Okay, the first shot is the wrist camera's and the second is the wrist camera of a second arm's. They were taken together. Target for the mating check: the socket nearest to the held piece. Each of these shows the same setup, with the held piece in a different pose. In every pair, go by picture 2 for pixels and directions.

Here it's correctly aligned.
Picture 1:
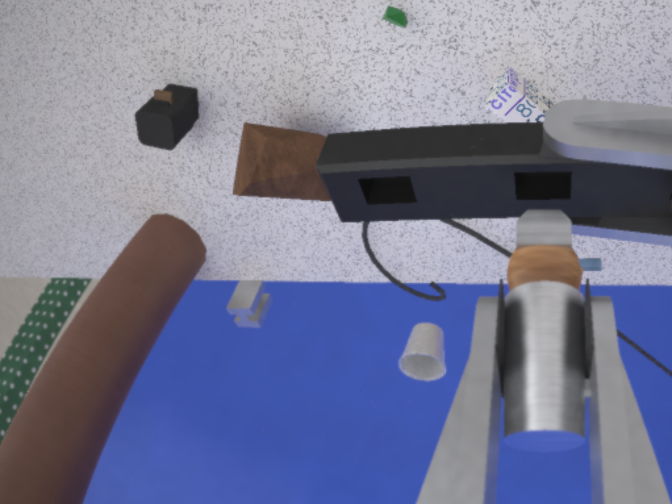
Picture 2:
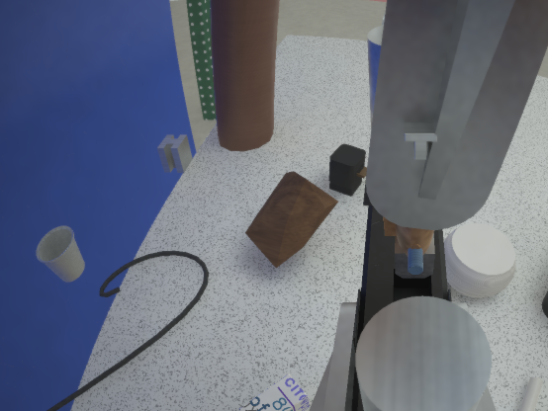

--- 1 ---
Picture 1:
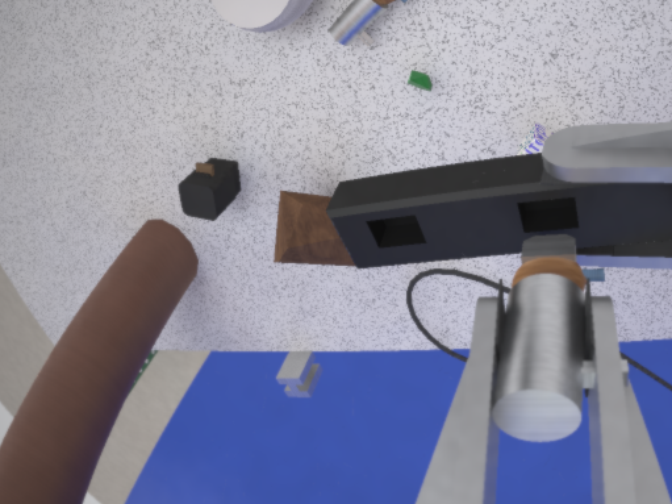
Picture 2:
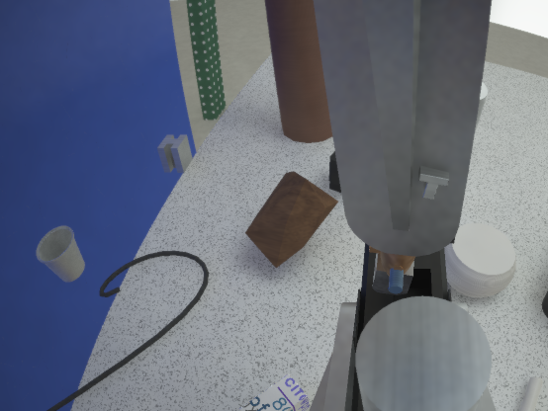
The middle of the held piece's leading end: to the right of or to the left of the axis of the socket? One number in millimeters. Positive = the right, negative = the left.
-7
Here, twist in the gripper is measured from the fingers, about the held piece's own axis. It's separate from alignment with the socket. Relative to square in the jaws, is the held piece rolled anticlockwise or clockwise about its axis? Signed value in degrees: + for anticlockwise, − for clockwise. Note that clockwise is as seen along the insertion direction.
5
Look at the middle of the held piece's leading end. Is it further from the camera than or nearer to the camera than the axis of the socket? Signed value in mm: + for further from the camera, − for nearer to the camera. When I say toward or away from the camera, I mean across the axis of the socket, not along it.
0

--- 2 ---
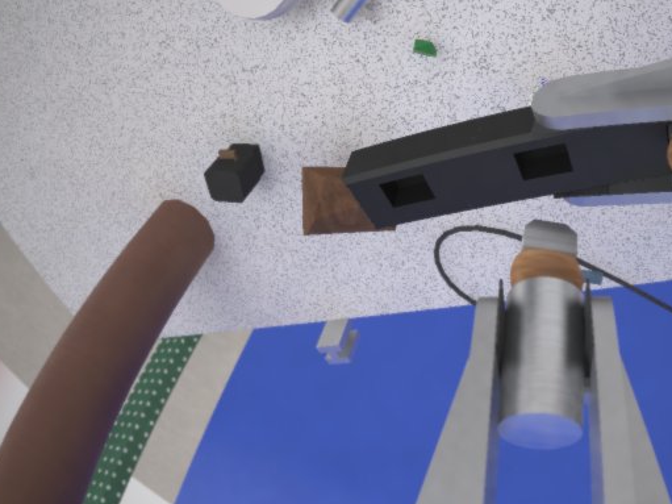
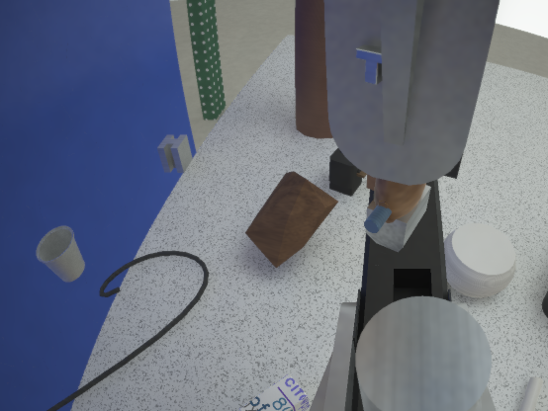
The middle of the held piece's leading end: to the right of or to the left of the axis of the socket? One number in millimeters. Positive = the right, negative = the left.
-5
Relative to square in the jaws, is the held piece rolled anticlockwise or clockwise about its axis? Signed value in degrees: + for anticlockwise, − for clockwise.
-11
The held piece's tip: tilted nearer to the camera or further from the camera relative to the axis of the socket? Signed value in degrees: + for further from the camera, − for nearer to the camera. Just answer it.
0

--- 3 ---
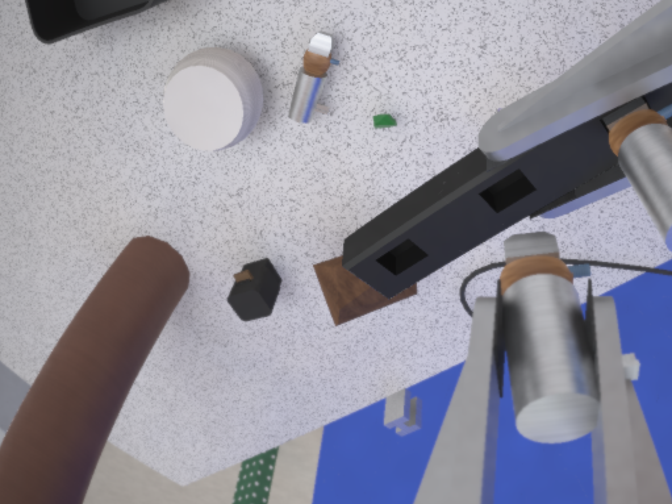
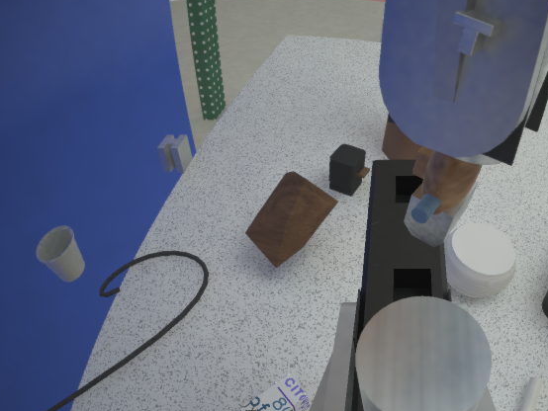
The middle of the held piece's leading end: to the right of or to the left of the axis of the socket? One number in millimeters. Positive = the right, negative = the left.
4
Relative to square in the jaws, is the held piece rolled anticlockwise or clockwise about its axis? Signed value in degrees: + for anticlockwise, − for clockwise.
2
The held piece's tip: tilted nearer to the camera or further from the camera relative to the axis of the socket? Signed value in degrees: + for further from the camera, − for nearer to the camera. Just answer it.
1
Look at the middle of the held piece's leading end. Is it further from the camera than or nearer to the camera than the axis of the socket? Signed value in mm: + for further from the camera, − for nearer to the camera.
-3

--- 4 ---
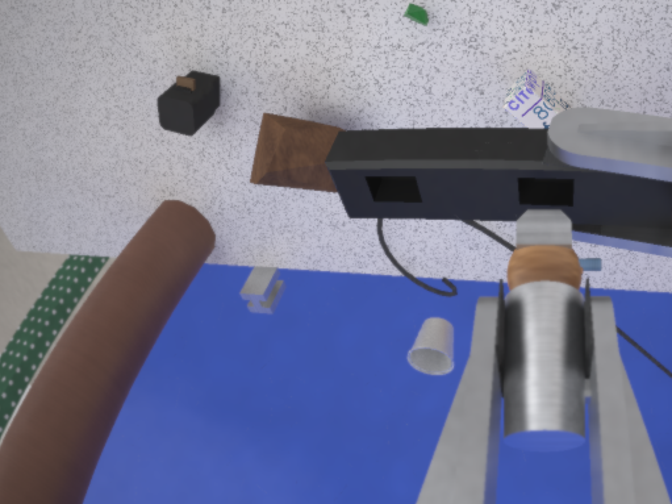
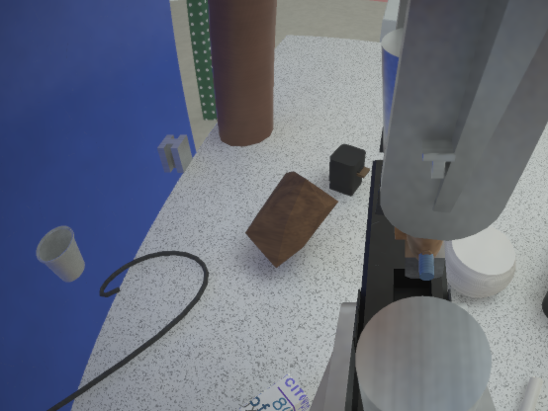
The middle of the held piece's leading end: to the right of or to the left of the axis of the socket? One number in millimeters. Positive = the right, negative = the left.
2
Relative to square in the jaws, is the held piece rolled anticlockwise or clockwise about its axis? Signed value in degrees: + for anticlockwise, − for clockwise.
0
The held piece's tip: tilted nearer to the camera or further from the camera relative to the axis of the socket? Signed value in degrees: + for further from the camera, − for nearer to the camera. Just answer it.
4
